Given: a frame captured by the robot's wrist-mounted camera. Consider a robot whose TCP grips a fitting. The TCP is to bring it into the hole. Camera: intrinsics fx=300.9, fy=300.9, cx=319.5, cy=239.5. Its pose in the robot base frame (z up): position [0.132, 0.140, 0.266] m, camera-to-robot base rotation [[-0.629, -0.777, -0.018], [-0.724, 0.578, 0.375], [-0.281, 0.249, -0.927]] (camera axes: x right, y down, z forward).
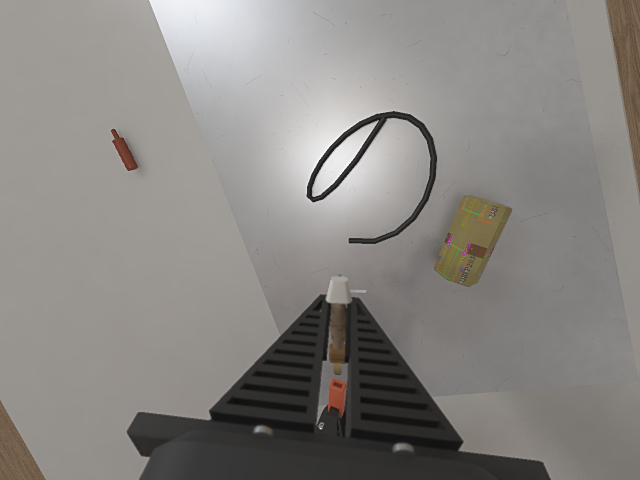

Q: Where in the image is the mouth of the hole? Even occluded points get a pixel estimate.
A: x=337, y=384
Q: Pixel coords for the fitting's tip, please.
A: x=337, y=374
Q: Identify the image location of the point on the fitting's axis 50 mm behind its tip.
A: x=339, y=295
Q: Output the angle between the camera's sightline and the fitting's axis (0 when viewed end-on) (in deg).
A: 38°
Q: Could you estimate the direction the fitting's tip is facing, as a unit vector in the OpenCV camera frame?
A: [0.02, 0.89, 0.46]
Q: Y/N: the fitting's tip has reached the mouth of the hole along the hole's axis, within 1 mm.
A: no
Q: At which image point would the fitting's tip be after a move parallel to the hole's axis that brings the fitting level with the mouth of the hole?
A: x=336, y=388
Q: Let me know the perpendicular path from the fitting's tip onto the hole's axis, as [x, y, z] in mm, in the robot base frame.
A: [0.4, -0.4, -2.4]
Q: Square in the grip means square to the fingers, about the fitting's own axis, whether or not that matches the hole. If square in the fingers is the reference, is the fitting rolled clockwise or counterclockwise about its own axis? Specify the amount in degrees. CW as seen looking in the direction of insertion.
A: Can't tell exactly from this view: probably between 8° clockwise and 25° counterclockwise. A closer look or another angle would help.
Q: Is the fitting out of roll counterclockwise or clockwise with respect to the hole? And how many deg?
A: Hard to tell from this view: probably between 5° clockwise and 27° counterclockwise. I'd look again from closer, or from another side.
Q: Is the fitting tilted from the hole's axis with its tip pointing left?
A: no
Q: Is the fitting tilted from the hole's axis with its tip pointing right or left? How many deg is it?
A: right, 2°
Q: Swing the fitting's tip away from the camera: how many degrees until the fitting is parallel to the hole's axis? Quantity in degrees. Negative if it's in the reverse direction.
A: 2
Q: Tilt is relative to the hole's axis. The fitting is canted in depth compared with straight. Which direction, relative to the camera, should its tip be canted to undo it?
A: Away from the camera
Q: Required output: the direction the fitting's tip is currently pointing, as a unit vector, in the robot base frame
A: [-0.71, 0.67, -0.21]
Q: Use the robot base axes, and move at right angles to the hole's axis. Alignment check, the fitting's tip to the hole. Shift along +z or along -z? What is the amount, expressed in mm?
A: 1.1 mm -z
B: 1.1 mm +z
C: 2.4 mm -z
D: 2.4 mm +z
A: C
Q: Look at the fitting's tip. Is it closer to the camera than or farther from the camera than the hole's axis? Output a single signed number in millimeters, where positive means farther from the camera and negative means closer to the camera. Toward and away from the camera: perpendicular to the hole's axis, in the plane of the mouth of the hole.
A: -2.4
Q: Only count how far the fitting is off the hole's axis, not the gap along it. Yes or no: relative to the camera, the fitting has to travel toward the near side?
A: No
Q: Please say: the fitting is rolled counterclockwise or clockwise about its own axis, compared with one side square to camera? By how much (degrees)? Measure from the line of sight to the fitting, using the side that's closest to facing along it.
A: Unclear from this view: probably between 27° clockwise and 5° counterclockwise. A closer look or another angle would help.
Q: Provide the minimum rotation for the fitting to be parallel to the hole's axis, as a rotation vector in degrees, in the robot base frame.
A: [-1, -2, -2]
